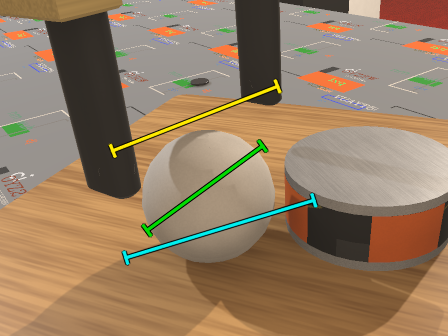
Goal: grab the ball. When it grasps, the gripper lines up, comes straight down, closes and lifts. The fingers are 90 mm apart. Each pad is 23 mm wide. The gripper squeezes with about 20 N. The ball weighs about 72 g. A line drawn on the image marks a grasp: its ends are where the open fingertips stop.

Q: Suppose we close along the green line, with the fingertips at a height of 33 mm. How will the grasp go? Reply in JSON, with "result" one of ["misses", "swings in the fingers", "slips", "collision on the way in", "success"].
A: {"result": "success"}
